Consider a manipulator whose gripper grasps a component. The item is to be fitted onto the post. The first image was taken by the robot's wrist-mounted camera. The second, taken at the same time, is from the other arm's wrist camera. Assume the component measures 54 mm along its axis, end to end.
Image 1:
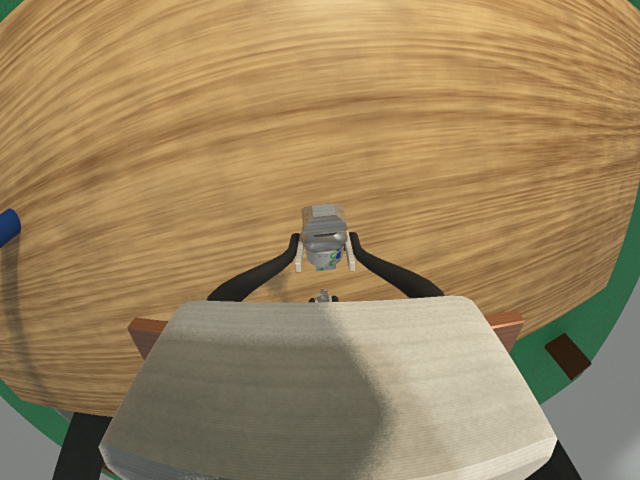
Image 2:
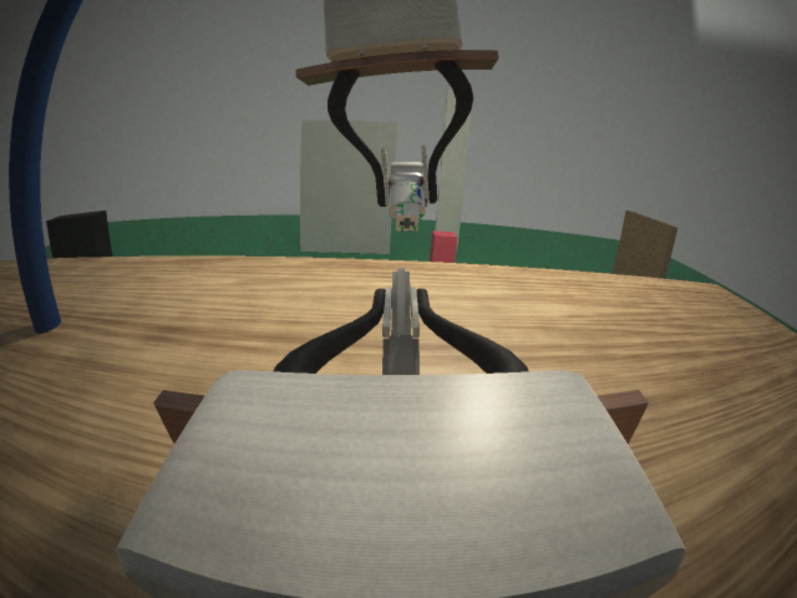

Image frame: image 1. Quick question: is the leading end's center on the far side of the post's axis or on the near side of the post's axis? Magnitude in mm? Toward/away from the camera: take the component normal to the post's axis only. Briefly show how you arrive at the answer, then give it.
Image 1: leading end at [324, 261], post at [322, 292]
Image 2: leading end at [406, 223], post at [401, 271]
Let g be the gap along the axis, d the offset away from image 1's camera, and s the offset to the right in image 1
s ≈ 2.7 mm
In image 1 it looks 18.8 mm out along the axis: 0.3 g + 0.95 d - 0.02 s = 18.8
In image 2 it looks 26.0 mm out along the axis: 0.8 g - 0.61 d + 0.04 s = 26.0
Solving: g = 38.3 mm, d = 7.8 mm
Final answer: Far side, 7.8 mm
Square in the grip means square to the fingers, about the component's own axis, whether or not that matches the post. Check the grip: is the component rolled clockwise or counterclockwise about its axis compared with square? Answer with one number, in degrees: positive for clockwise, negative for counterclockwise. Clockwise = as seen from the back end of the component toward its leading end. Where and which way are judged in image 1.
-6
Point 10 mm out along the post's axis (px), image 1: [322, 288]
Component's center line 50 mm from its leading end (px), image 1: [323, 215]
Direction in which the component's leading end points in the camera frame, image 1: [0.02, 0.48, 0.88]
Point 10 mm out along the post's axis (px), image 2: [401, 254]
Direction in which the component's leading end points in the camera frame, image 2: [-0.01, 0.84, -0.55]
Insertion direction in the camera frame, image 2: [0.00, 0.84, -0.55]
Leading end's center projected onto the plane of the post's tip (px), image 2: [407, 281]
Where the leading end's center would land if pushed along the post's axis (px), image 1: [325, 282]
